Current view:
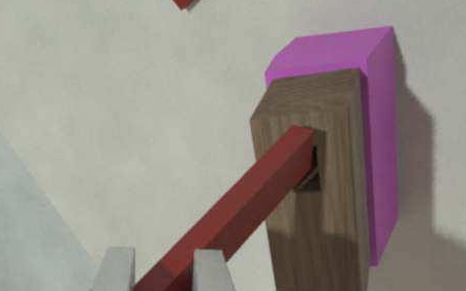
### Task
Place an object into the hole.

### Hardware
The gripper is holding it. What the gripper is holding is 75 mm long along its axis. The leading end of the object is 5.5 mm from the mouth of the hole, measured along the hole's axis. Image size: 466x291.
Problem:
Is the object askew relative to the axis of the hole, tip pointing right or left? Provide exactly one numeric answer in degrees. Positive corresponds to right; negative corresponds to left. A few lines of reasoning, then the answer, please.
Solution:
Tip at (301, 147)
50 mm back along its center line: (203, 251)
If it were straight, that would be at (269, 236)
The difference has a component of 60.0 px left
At about 4.38 px/mm, that's 60.0 / 4.38 = 13.7 mm
Its tail end leans asin(13.7 / 50) = 16° that way, so its tip points right
Final answer: 16
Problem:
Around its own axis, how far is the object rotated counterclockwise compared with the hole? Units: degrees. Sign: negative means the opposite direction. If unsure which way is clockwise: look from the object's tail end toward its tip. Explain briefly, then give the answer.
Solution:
Across its tip, its midline runs from (291, 143) to (312, 150)
Matched to the hole, that would run from (291, 146) to (312, 147)
So it's rolled about 14° clockwise
Final answer: -14
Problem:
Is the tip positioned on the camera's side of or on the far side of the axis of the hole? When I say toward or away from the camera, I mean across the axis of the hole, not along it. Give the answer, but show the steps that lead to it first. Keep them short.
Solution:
Tip at (301, 147), hole at (304, 170)
Gap along the axis ≈ 5.5 mm
Pushed straight in, it lands at (304, 139)
Its miss has a component of 29.7 px towards the camera
Scale that way ≈ 3.24 px/mm
Offset = 29.7 / 3.24 = 9.2 mm
Final answer: Camera's side
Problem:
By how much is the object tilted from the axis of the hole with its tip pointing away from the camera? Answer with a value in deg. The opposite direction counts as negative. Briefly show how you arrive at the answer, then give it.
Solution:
Tip at (301, 147)
50 mm back along its center line: (203, 251)
If it were straight, that would be at (269, 236)
The difference has a component of 43.4 px away from the camera
At about 3.66 px/mm, that's 43.4 / 3.66 = 11.9 mm
Its tail end leans asin(11.9 / 50) = 14° that way, so its tip points towards the camera
Final answer: -14
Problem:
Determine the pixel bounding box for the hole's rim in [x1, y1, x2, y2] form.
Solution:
[287, 146, 320, 193]
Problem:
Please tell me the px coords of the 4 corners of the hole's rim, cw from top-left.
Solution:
(287, 149), (316, 146), (320, 191), (293, 193)
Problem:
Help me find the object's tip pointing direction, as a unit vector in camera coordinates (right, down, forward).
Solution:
[0.59, -0.62, 0.52]
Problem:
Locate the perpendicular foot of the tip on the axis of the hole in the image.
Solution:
(301, 178)
